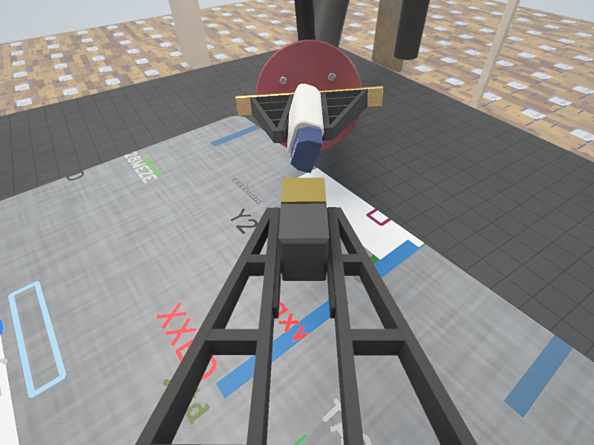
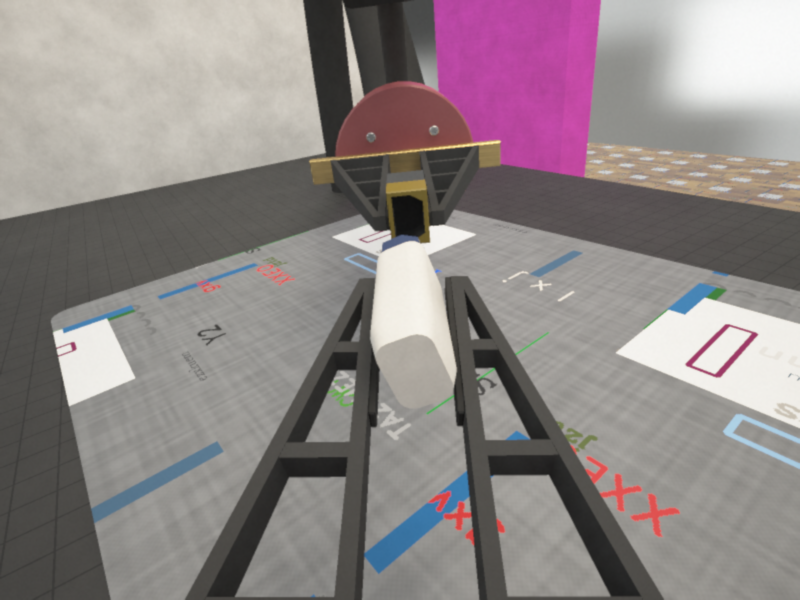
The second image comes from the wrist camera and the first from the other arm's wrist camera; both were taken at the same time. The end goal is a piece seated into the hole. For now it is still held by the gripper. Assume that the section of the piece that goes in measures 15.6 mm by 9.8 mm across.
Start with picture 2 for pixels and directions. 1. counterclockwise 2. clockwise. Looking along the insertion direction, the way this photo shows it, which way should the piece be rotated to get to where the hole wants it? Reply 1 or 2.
2

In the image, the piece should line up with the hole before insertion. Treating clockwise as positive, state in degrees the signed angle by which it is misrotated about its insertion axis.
-17.4°

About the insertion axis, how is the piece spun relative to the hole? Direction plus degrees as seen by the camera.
CCW 17.4°

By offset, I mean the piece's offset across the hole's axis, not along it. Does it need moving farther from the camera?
No.

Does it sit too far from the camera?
Yes.

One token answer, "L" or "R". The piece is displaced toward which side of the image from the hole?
L
